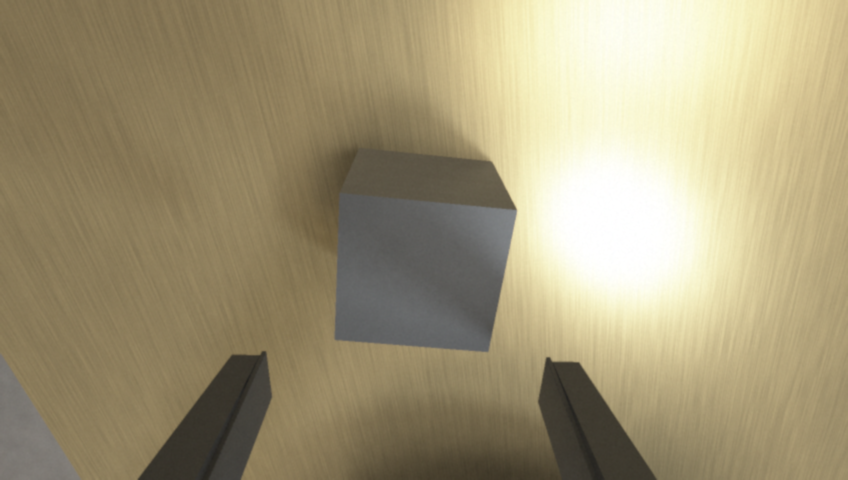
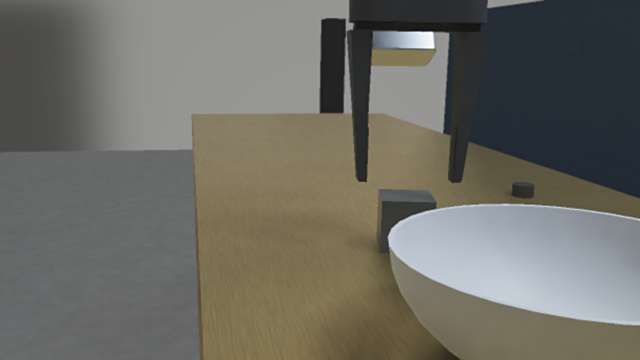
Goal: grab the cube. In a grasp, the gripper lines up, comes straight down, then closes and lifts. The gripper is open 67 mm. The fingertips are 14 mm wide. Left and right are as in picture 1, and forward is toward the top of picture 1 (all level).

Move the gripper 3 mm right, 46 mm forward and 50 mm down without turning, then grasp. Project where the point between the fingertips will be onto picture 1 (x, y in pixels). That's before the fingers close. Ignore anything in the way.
(416, 143)

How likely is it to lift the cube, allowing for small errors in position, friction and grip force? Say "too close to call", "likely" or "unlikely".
too close to call
